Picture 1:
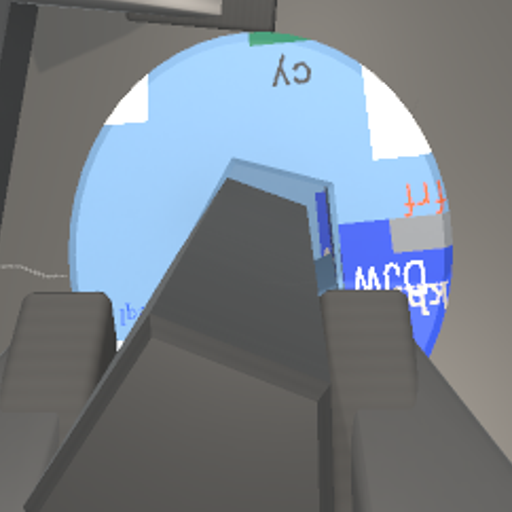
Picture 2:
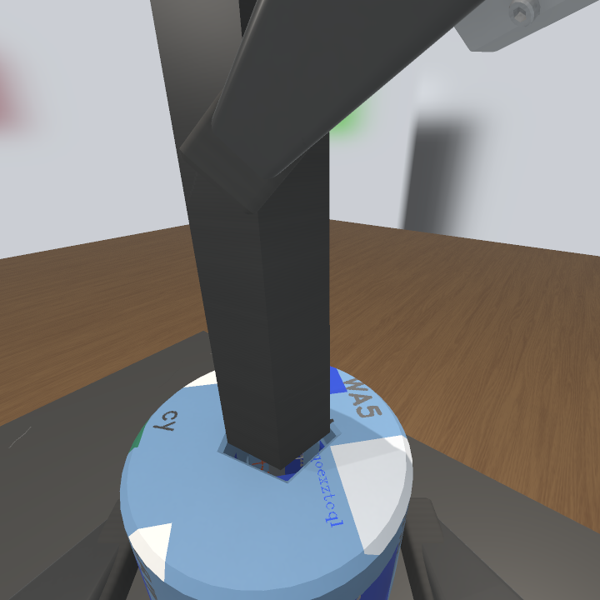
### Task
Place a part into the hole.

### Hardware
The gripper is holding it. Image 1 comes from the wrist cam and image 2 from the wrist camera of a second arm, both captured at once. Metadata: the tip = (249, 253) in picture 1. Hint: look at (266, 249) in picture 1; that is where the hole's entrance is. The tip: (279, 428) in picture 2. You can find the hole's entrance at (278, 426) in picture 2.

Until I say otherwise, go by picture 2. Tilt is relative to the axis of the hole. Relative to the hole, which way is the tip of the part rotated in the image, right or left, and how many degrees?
Right, 2 degrees
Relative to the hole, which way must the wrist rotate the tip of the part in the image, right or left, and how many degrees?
Left, 2 degrees
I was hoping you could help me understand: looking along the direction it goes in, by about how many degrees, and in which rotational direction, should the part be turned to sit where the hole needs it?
5° counterclockwise
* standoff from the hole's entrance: 2 mm
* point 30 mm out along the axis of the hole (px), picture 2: (273, 297)
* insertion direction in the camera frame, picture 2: [0.00, 0.91, 0.40]
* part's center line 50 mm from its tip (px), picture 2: (255, 159)
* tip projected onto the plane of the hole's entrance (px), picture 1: (249, 250)
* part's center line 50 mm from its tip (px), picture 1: (223, 373)
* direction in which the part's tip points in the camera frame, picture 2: [0.04, 0.92, 0.40]
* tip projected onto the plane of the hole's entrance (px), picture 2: (279, 435)
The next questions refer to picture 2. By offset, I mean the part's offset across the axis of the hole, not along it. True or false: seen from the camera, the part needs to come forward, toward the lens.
False
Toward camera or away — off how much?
2 mm toward the camera.
